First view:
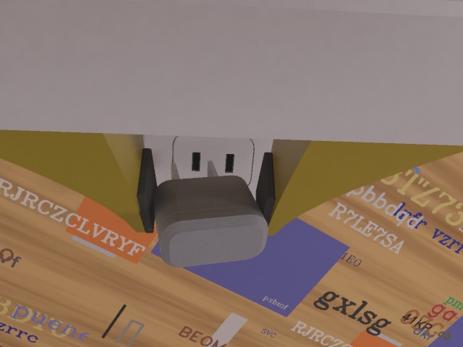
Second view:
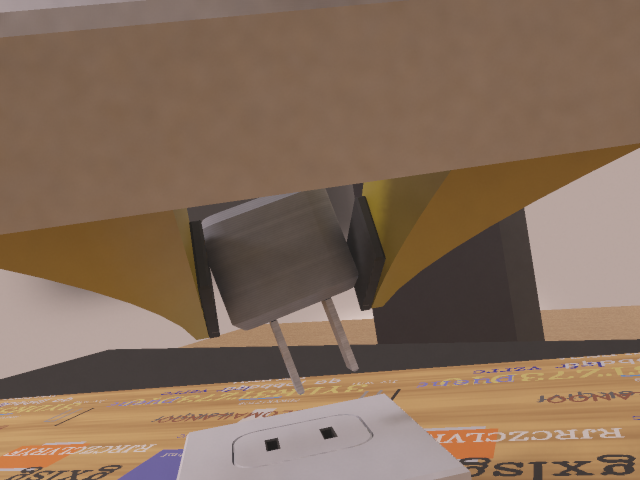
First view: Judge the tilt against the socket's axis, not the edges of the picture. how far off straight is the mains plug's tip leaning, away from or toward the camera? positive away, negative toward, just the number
-3°

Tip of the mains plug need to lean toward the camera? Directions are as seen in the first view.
No

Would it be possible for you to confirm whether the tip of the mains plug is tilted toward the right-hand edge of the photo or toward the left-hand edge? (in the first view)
It is tilted toward the left-hand edge.

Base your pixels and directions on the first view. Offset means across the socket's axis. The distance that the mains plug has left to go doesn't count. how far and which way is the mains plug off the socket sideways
8 mm left

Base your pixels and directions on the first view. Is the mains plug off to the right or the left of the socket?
It's off to the left.

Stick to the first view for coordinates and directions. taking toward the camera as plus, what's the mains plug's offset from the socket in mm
+3 mm

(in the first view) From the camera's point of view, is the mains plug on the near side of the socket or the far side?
The near side.

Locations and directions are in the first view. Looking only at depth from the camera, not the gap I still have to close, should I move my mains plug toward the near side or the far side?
Toward the far side.
